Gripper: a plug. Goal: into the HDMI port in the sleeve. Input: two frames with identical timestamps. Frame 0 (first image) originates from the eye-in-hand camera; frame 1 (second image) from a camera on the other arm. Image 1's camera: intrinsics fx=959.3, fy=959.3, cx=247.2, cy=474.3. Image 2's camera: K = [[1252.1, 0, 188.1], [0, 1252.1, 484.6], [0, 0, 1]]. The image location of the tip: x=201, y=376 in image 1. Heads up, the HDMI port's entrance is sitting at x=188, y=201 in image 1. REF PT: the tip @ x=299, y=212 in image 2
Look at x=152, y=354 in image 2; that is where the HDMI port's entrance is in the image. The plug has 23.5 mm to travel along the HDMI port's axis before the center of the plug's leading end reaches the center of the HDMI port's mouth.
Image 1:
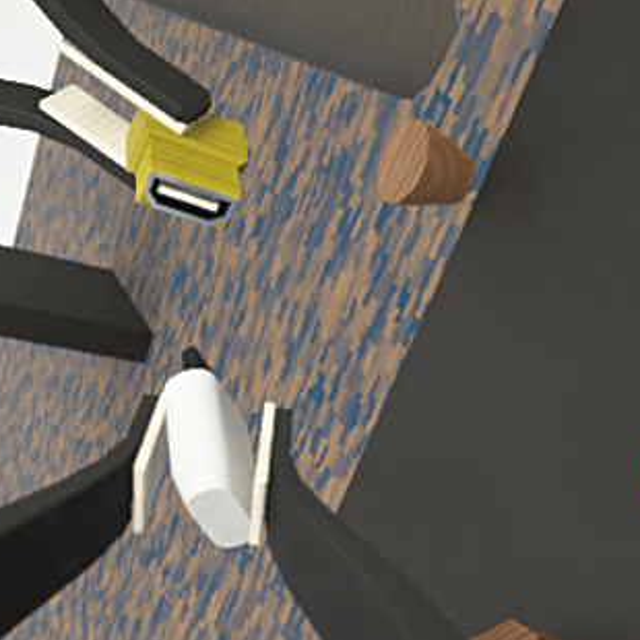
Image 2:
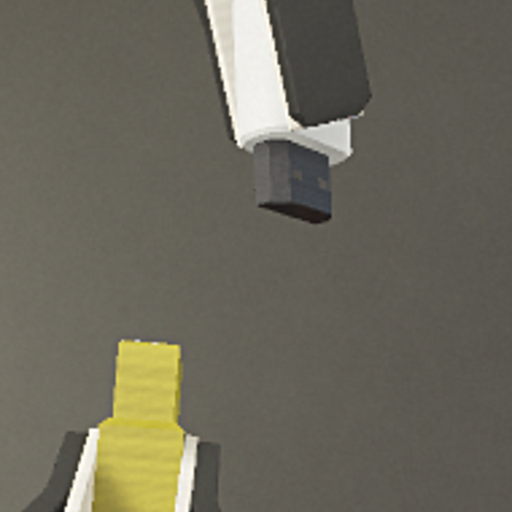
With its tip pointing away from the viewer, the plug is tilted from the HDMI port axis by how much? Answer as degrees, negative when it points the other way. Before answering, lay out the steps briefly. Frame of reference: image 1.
Tip at x=201, y=376
30 mm back along its center line: x=218, y=495
If it were straight, that would be at x=208, y=509
The difference has a component of 12.3 px toward the viewer
At about 3.75 px/mm, that's 12.3 / 3.75 = 3.3 mm
Its back end leans asin(3.3 / 30) = 6° that way, so its tip points away from the viewer
So: 6
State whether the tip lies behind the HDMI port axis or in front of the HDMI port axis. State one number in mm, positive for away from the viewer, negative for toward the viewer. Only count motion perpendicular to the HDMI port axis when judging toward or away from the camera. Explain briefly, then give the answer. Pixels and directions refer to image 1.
Image 1: tip at x=201, y=376, HDMI port at x=188, y=201
Image 2: tip at x=299, y=212, HDMI port at x=152, y=354
Let g be the gap along the axis, d the offset away from image 1's camera, and s the offset to the right in image 1
s ≈ 0.5 mm
In image 1 it looks 30.5 mm out along the axis: 0.58 g + 0.81 d = 30.5
In image 2 it looks 21.8 mm out along the axis: 0.99 g - 0.06 d - 0.16 s = 21.8
Solving: g = 23.4 mm, d = 20.9 mm
So: 20.9
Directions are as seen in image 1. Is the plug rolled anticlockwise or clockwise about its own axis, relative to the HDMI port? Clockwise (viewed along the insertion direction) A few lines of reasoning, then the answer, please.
Across its tip, its midline runs from x=190, y=381 to x=212, y=371
Matched to the HDMI port, that would run from x=196, y=385 to x=205, y=366
So it's rolled about 41° clockwise
So: Clockwise
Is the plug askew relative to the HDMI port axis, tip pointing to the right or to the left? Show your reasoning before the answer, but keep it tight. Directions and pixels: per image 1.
Tip at x=201, y=376
30 mm back along its center line: x=218, y=495
If it were straight, that would be at x=208, y=509
The difference has a component of 10.5 px to the right
At about 6.24 px/mm, that's 10.5 / 6.24 = 1.7 mm
Its back end leans asin(1.7 / 30) = 3° that way, so its tip points to the left
So: Left
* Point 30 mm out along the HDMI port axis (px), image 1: x=194, y=314
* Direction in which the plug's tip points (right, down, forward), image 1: [-0.13, -0.70, 0.70]
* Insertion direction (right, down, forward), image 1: [-0.07, -0.78, 0.62]
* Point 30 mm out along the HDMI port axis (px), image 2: x=170, y=136
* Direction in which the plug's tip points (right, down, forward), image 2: [0.04, 1.00, -0.08]
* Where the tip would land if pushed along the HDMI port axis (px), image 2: x=286, y=375
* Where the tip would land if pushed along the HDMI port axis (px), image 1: x=196, y=290
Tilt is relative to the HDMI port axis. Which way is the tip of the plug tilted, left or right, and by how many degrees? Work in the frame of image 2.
Right, 7 degrees
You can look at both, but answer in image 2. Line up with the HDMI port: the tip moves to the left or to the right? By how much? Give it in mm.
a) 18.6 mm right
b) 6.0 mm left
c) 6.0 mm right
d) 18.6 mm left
d
